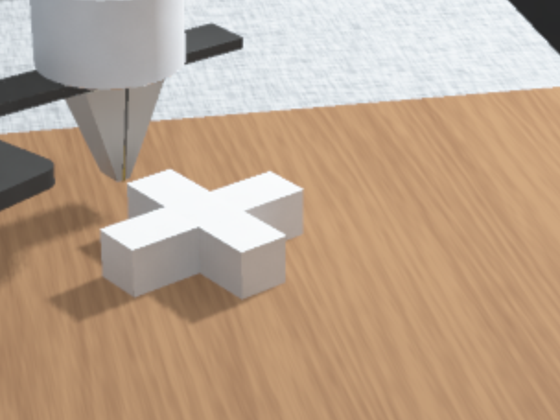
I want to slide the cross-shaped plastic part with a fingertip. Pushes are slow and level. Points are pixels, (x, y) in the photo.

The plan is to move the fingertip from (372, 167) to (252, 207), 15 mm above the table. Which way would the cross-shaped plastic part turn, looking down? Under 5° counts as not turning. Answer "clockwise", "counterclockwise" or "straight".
straight
